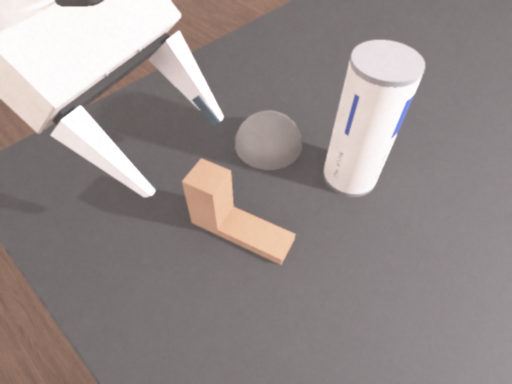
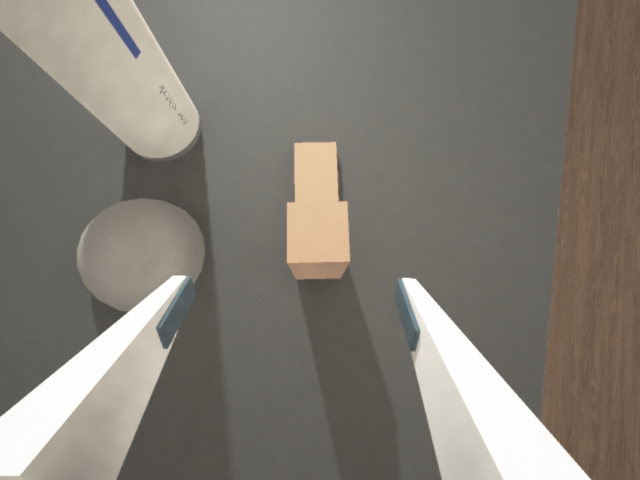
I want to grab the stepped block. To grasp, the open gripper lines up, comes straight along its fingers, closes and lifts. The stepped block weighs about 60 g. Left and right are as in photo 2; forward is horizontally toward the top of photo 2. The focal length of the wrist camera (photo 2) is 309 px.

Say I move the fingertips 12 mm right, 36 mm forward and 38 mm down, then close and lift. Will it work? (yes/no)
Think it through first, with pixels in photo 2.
Open fingertips: (247, 230) and (397, 231)
Their height above the table: 25 mm
Way in: clear.
The fingers overlap it by 41 mm from their tips.
Width at the pads: 27 mm
Once gripped, the pads press on it head-on.
Weight: about 60 g
Center of mass: (317, 229)
The pads can hold that.
Answer: yes

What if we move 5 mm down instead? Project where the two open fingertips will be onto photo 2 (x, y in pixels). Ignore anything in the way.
(198, 286) and (393, 288)

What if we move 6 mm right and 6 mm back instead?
(207, 299) and (411, 301)

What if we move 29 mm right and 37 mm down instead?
(273, 292) and (432, 294)

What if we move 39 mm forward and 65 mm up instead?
(110, 107) and (448, 112)

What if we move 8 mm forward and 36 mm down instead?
(220, 278) and (378, 279)
